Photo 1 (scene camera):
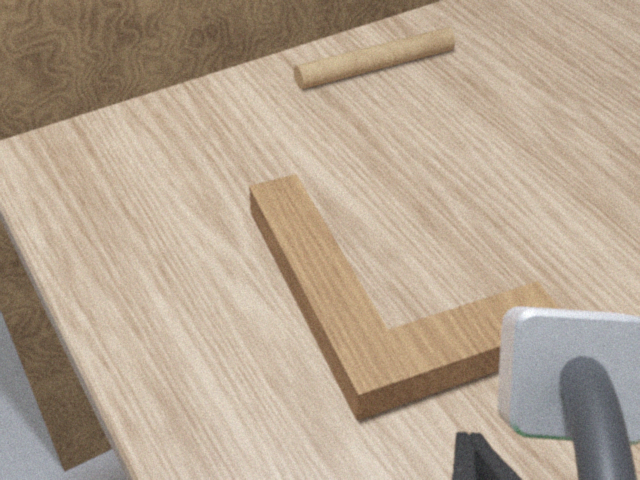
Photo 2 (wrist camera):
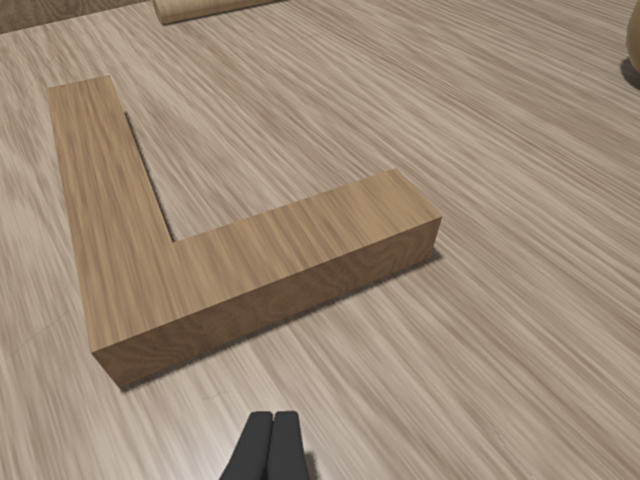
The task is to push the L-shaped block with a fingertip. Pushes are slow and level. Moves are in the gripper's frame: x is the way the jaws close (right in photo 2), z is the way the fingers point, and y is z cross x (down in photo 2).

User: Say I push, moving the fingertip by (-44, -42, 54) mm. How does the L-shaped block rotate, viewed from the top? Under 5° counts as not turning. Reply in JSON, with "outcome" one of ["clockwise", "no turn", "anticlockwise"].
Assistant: {"outcome": "clockwise"}

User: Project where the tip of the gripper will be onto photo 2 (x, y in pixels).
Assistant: (157, 242)

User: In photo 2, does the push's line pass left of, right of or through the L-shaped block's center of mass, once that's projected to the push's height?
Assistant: Left of it
